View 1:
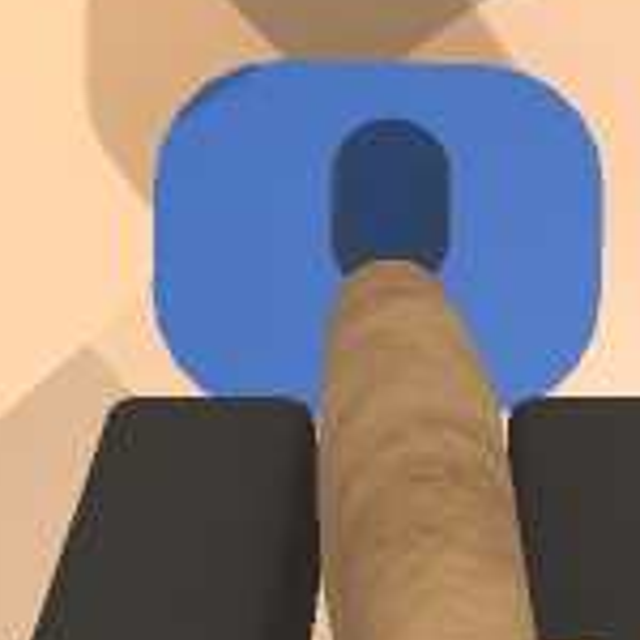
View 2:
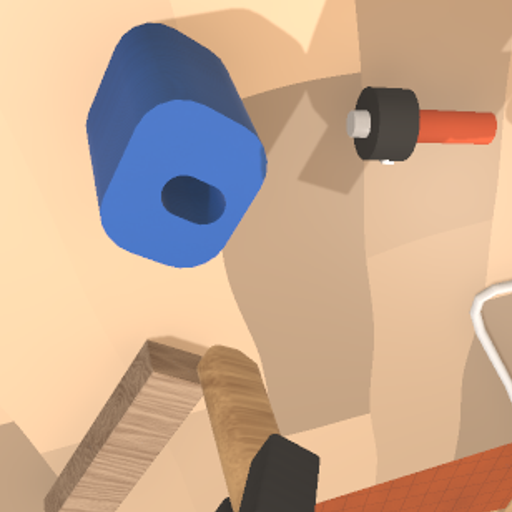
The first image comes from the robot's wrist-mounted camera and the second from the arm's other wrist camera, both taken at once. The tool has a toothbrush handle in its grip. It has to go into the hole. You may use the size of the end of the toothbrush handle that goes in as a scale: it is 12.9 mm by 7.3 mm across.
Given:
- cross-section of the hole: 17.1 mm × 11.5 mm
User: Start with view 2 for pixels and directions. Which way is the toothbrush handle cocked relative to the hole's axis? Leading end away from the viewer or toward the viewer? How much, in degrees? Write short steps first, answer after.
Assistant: If it were straight, the toothbrush handle would be seen about 46° from end-on
It's seen about 48° from end-on
Its back end leans 48 - 46 = 2° away from the viewer, so its leading end points toward the viewer
Answer: 2° toward
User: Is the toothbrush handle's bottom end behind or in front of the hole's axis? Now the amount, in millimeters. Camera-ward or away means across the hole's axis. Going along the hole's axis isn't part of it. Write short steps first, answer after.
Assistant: Leading end at [224, 354], hole at [194, 200]
Gap along the axis ≈ 57.9 mm
Pushed straight in, it lands at [177, 194]
Its miss has a component of 10.7 px toward the viewer
Scale that way ≈ 3.61 px/mm
Offset = 10.7 / 3.61 = 3.0 mm
Answer: 3.0 mm in front
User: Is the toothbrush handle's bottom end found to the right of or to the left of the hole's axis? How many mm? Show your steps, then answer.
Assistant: Leading end at [224, 354], hole at [194, 200]
Gap along the axis ≈ 57.9 mm
Pushed straight in, it lands at [177, 194]
Its miss has a component of 14.4 px to the left
Scale that way ≈ 3.97 px/mm
Offset = 14.4 / 3.97 = 3.6 mm
Answer: 3.6 mm left
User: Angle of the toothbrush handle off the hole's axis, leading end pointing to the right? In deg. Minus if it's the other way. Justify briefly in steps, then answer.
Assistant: Leading end at [224, 354]
20 mm back along its center line: [247, 433]
If it were straight, that would be at [246, 431]
The difference has a component of 0.1 px to the left
At about 5.55 px/mm, that's 0.1 / 5.55 = 0.0 mm
Its back end leans asin(0.0 / 20) = 0° that way
Answer: 0
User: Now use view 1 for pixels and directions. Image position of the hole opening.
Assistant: [390, 206]
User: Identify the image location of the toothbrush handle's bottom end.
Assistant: [389, 358]
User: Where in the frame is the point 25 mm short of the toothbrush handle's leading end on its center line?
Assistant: [402, 440]
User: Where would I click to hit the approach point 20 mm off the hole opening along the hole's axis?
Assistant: [389, 225]
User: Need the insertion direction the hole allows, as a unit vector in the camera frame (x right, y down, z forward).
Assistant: [-0.07, -0.03, 1.00]
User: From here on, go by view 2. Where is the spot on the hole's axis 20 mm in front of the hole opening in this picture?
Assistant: [208, 247]
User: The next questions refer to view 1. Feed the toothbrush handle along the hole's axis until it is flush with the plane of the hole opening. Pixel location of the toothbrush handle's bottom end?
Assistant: [391, 255]
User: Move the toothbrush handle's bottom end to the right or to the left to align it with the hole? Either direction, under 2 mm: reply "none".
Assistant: none
